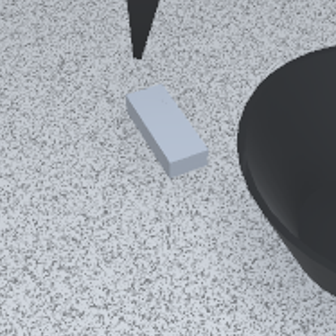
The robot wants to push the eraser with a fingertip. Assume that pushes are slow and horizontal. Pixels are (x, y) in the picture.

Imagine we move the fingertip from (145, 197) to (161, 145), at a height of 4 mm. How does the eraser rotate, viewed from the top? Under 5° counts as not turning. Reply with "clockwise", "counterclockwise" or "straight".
counterclockwise
